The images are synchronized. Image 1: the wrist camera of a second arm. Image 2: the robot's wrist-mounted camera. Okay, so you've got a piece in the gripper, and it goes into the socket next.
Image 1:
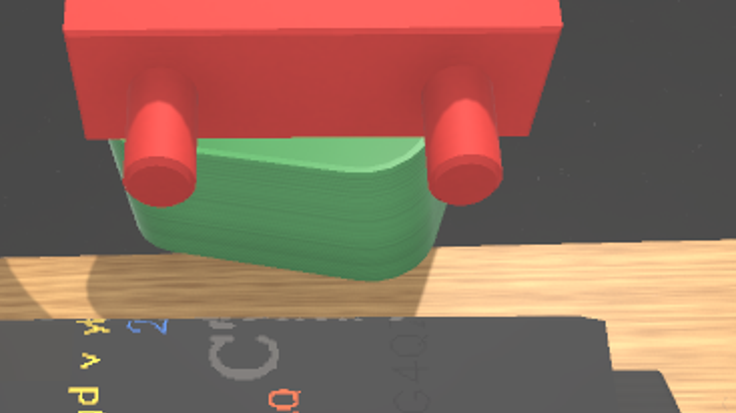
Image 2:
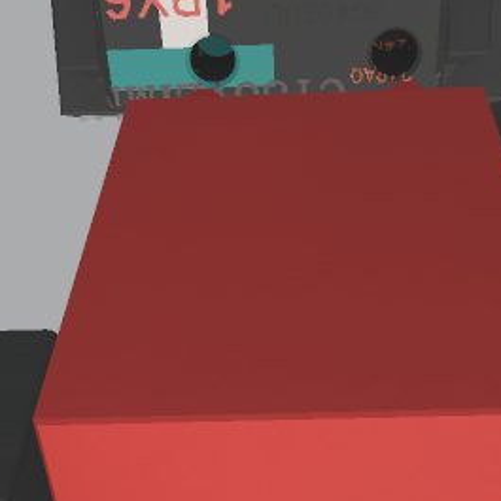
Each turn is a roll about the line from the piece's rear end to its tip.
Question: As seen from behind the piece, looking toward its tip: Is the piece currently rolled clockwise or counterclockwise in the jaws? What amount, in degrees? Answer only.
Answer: 0 degrees
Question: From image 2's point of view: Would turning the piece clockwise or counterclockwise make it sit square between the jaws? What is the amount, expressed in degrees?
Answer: 0 degrees
